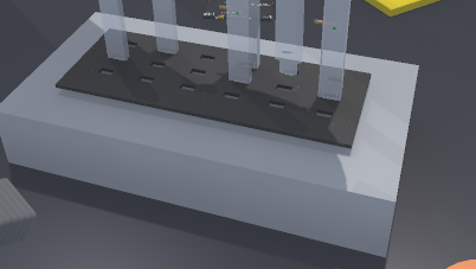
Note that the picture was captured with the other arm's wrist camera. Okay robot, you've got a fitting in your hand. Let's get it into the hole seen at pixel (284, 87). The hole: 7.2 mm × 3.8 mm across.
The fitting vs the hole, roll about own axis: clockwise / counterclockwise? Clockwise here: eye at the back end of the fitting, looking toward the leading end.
clockwise
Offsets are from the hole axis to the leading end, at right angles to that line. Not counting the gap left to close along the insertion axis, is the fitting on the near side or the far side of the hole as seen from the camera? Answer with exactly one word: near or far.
near
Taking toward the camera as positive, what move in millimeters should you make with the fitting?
-46.1 mm
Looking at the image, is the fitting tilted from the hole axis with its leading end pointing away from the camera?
no
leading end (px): (288, 73)
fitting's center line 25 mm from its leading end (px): (289, 7)
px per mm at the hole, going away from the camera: 1.3
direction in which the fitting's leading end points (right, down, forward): [0.00, 0.97, 0.26]
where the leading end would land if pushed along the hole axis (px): (285, 155)
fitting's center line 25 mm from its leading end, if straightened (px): (290, 15)
